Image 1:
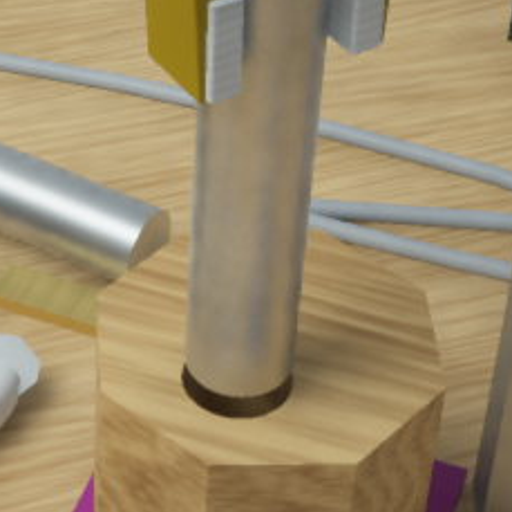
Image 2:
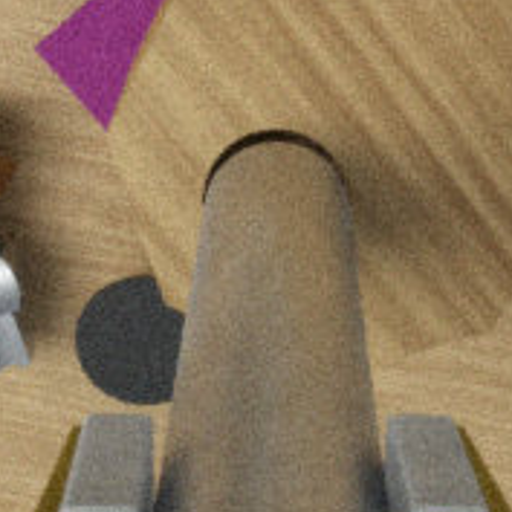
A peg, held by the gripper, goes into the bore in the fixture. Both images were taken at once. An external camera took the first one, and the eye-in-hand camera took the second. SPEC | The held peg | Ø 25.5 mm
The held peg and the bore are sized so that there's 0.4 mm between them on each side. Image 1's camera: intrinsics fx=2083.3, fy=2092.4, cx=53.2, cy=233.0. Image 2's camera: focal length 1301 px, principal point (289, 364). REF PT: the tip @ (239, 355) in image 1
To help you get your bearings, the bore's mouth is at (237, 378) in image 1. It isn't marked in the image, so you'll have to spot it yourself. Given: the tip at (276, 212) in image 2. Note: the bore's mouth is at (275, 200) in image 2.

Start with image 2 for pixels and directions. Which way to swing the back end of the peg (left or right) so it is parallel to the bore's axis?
Right
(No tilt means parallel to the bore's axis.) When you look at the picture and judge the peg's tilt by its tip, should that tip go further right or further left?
The tip should go further left.
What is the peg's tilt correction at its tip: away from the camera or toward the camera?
The tip needs 3° away from the camera.
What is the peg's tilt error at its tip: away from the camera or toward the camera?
The tip is off by 3° toward the camera.
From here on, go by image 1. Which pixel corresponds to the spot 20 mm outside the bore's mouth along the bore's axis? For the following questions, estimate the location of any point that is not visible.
(242, 316)
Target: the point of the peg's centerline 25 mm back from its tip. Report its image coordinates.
(244, 279)
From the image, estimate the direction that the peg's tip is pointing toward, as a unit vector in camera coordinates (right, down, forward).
[0.01, 0.72, 0.70]
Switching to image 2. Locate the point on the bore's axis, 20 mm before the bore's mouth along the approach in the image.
(278, 234)
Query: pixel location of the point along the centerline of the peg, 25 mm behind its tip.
(275, 265)
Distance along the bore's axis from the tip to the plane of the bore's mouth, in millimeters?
7.5 mm
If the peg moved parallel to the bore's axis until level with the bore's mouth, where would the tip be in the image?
(275, 200)
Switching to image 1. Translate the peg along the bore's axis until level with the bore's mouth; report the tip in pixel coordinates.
(237, 378)
